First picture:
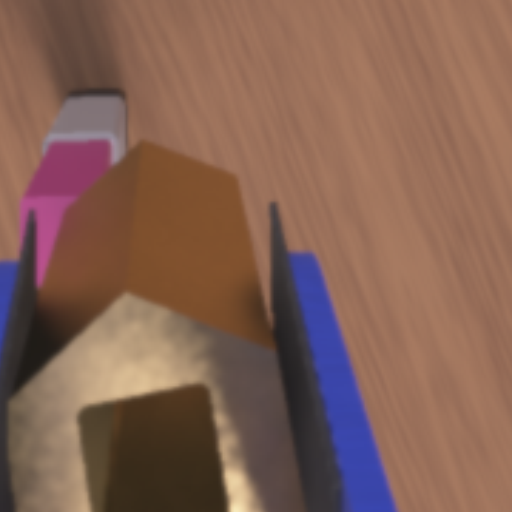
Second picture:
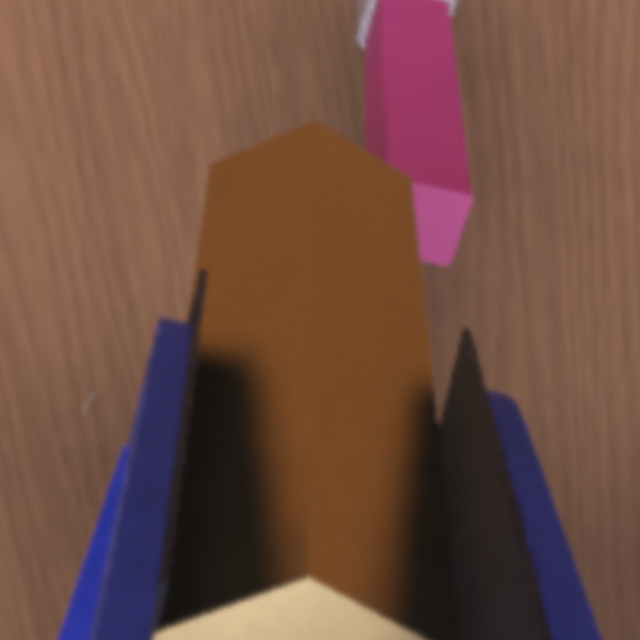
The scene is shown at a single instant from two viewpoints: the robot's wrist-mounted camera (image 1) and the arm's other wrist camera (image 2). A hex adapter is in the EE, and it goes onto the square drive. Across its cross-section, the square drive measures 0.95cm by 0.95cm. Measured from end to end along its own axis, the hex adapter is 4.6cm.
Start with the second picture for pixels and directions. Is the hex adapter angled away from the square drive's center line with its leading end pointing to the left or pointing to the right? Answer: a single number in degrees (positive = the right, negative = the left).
-1.8

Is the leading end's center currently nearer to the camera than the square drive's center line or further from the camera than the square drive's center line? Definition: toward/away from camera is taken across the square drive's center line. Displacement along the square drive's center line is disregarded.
nearer

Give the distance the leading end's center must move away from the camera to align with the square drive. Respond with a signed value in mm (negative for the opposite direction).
3

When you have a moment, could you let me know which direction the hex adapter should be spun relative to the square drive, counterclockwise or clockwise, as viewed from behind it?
Clockwise

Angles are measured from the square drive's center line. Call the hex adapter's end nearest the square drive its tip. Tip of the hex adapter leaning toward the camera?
No

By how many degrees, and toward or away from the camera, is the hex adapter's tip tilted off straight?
3.0 degrees, away from the camera.
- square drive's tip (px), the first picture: [59, 240]
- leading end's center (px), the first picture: [160, 245]
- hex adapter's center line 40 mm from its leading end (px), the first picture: [155, 423]
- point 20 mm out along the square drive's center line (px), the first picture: [42, 296]
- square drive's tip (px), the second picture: [417, 222]
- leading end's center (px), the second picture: [306, 218]
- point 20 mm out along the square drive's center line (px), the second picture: [427, 388]
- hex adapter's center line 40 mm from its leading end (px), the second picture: [297, 617]
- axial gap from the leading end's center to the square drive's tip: 3 mm
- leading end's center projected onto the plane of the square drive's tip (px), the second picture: [308, 197]
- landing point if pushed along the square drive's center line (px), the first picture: [160, 238]

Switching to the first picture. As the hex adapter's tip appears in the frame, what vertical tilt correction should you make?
Tip tilted down

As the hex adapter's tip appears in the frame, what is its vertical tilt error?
Tip tilted up
